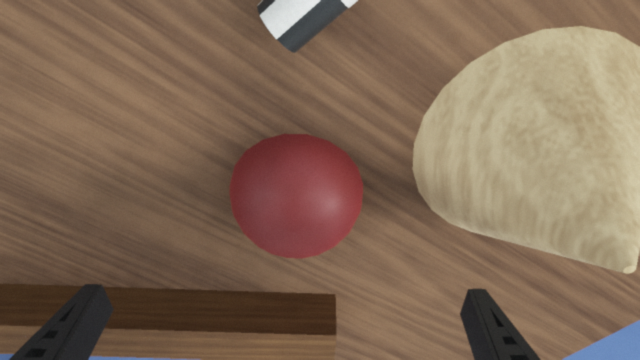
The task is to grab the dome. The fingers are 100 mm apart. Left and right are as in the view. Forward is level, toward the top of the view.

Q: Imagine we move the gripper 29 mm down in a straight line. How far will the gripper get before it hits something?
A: All the way
